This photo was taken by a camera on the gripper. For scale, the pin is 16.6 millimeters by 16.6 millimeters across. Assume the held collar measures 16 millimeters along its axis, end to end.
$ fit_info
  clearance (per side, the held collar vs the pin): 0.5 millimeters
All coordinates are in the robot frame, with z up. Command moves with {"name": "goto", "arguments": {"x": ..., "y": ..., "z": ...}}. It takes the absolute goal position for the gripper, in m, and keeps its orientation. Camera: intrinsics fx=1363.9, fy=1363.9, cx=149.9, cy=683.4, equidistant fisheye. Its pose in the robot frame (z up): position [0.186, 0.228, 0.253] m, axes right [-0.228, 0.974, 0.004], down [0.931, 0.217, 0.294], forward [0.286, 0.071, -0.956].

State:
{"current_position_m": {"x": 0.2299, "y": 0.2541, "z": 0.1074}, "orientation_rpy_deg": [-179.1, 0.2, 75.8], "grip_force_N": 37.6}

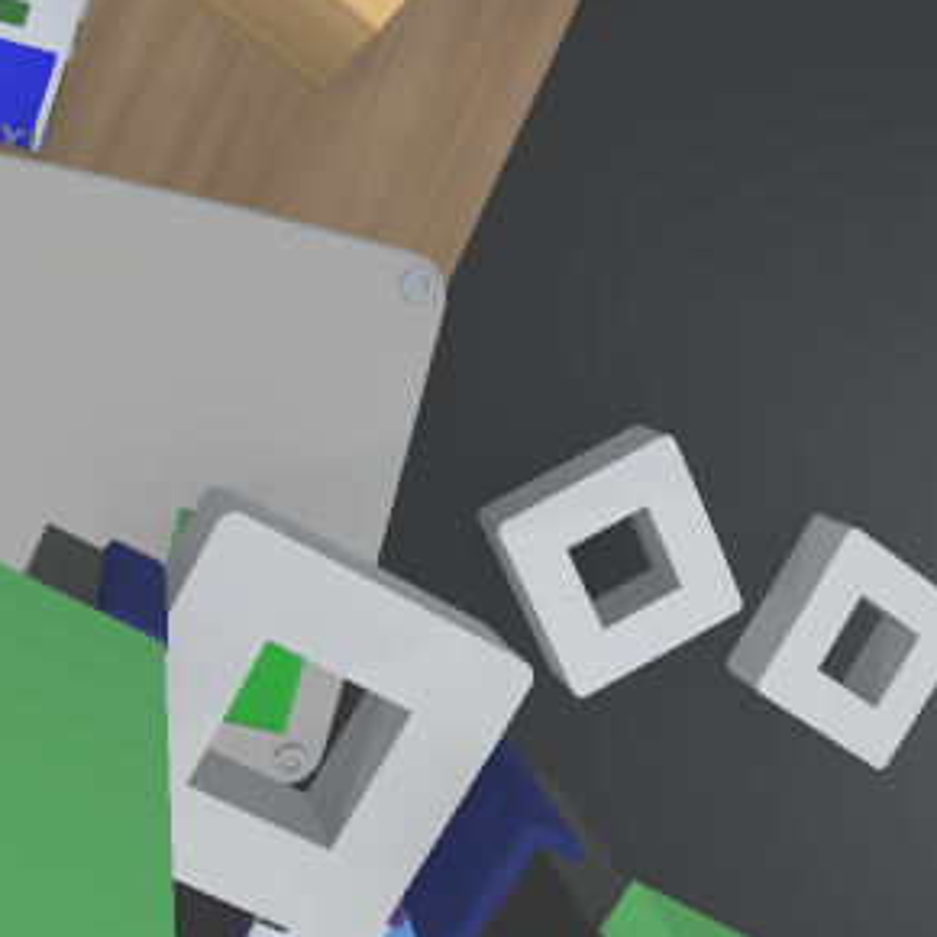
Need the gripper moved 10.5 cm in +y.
{"name": "goto", "arguments": {"x": 0.2299, "y": 0.3591, "z": 0.1074}}
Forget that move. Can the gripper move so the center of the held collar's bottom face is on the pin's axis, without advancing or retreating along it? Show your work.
Now at {"x": 0.2299, "y": 0.2541, "z": 0.1074}
Move by {"x": 0.0018, "y": -0.0029, "z": 0.0000}
x: 0.2299 + 0.0018 = 0.2317
y: 0.2541 - 0.0029 = 0.2512
z: 0.1074 + 0.0000 = 0.1074
Final answer: {"name": "goto", "arguments": {"x": 0.2317, "y": 0.2512, "z": 0.1074}}
